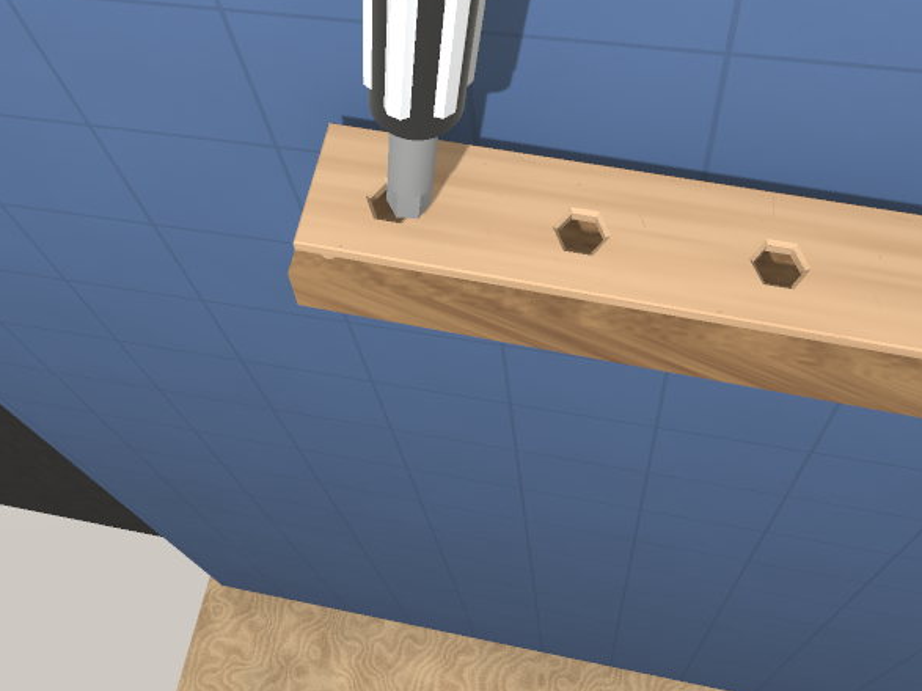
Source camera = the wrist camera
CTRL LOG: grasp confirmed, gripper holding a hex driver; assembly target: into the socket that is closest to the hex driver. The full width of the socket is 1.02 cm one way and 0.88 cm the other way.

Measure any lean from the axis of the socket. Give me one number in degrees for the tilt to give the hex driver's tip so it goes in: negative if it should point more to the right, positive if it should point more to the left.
-5°
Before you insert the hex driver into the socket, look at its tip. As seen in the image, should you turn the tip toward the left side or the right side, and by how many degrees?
The right side, 5 degrees
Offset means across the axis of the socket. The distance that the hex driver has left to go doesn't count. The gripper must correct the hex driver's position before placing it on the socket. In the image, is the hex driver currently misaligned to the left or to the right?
To the right
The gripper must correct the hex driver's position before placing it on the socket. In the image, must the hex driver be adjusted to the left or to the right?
To the left
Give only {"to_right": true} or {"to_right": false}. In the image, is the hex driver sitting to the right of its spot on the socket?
{"to_right": true}
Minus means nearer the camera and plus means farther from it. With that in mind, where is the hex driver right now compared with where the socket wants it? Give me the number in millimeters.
-2.4 mm
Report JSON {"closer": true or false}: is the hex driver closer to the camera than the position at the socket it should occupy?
{"closer": true}
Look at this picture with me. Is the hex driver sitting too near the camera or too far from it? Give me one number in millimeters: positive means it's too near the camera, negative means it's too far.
+2.4 mm
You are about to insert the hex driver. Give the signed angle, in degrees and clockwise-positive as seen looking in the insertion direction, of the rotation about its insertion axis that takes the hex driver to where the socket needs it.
+9°
